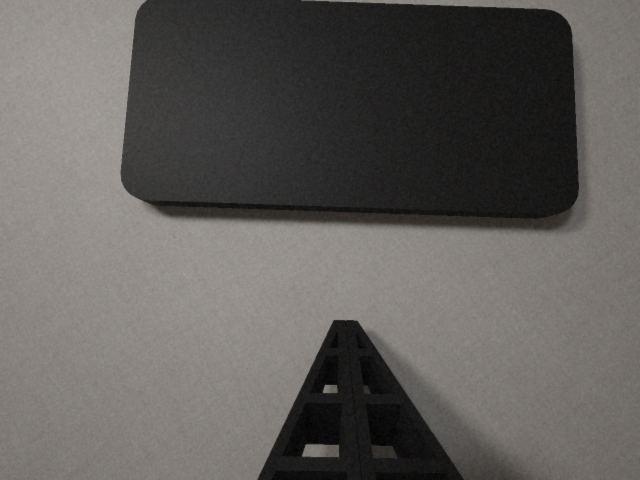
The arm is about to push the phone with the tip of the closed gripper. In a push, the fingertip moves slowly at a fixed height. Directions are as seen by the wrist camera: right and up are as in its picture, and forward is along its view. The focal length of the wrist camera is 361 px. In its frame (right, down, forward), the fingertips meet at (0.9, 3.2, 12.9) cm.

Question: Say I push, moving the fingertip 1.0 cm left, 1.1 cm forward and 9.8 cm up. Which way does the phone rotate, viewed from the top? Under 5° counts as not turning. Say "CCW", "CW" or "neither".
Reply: CW

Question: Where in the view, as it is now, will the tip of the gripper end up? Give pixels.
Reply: (318, 68)

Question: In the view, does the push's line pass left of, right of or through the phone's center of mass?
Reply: Left of it
